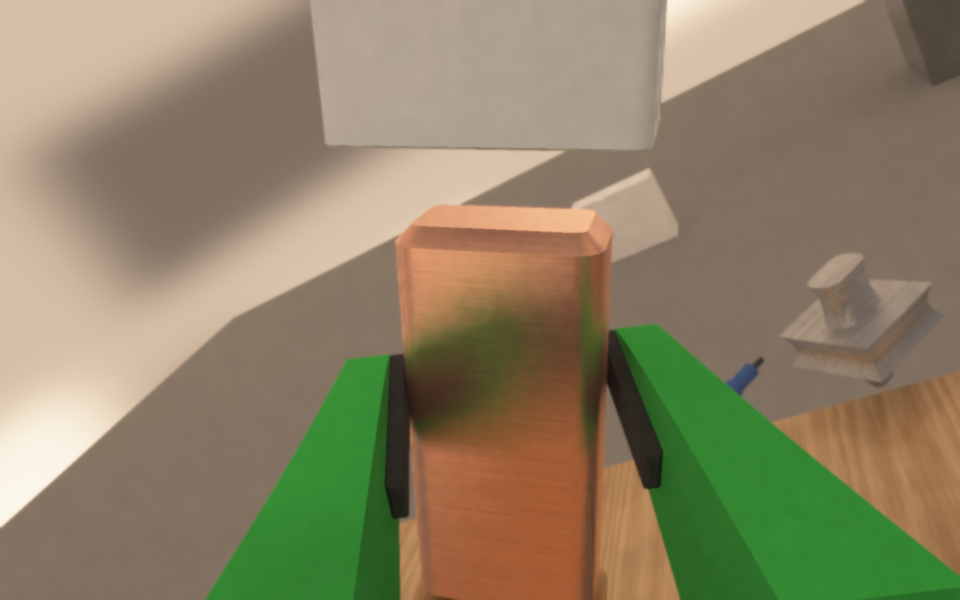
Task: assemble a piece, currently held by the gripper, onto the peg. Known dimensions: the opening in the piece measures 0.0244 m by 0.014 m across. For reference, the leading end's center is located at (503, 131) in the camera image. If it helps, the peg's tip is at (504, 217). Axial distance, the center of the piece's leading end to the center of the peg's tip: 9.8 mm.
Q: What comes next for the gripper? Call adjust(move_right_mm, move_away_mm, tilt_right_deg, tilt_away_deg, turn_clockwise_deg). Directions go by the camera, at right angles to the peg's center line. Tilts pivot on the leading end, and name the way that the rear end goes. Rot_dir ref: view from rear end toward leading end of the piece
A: adjust(0.0, 0.0, 0, 0, 0)

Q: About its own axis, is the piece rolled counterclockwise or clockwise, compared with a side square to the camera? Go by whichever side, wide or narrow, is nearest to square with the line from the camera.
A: Clockwise

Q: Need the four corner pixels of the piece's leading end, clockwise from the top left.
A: (320, 147), (399, 117), (660, 118), (652, 153)

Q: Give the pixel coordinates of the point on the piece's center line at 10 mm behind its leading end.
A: (501, 35)

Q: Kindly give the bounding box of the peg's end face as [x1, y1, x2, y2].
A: [408, 204, 597, 233]

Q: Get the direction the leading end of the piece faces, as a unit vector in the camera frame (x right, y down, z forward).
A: [0.03, 0.93, 0.37]

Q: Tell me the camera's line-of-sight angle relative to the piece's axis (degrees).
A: 81

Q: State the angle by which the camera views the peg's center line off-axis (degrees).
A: 75

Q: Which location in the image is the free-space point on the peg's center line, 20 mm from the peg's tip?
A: (501, 33)

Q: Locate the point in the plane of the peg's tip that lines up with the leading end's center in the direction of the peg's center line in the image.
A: (504, 217)
